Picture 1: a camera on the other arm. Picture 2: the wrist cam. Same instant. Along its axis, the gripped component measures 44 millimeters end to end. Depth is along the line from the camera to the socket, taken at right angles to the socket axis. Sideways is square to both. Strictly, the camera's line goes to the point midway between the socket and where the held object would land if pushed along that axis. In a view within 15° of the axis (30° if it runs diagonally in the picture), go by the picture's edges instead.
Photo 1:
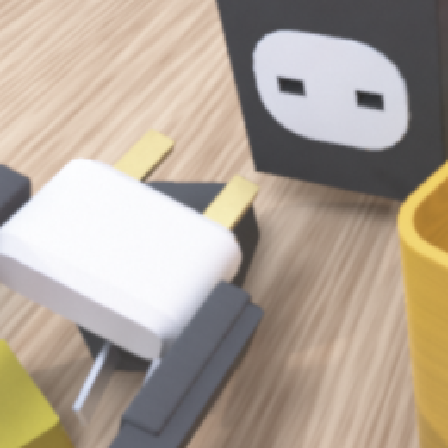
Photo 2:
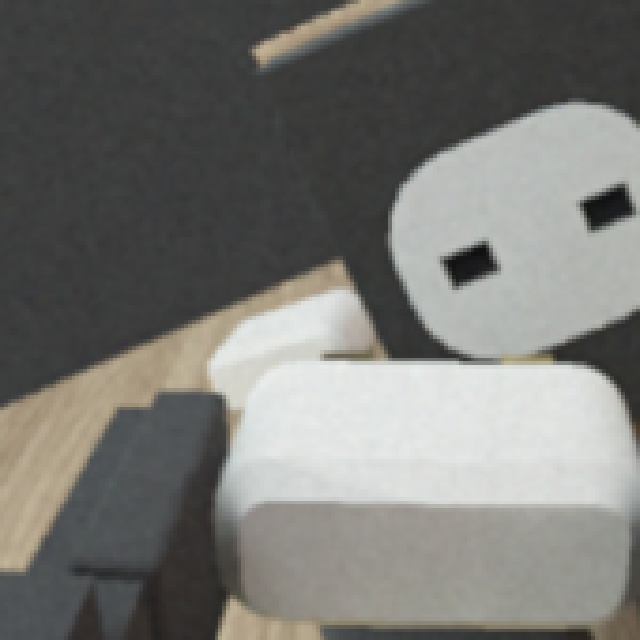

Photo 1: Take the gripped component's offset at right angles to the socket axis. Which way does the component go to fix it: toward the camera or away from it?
Toward the camera, 11.7 mm.
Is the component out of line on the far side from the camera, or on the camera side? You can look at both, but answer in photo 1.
On the far side from the camera, 11.7 mm.
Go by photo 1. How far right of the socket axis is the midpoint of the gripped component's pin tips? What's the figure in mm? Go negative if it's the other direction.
-12.6
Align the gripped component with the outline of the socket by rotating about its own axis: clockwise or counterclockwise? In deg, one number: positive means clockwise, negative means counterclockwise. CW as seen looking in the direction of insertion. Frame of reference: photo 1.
-24.2
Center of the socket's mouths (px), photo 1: (330, 93)
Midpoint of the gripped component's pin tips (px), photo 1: (205, 161)
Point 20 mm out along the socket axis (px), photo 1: (294, 139)
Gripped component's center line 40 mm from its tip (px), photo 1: (91, 292)
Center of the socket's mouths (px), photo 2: (539, 236)
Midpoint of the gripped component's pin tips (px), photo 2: (437, 367)
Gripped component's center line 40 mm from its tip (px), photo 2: (434, 541)
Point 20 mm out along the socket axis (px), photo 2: (551, 276)
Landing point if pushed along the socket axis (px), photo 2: (436, 289)
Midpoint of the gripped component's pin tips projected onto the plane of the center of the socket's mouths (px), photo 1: (271, 87)
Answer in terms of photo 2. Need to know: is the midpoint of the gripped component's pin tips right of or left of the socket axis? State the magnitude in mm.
Left, 16.2 mm
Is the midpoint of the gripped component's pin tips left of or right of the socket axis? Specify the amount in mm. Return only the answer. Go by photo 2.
Left, 16.2 mm
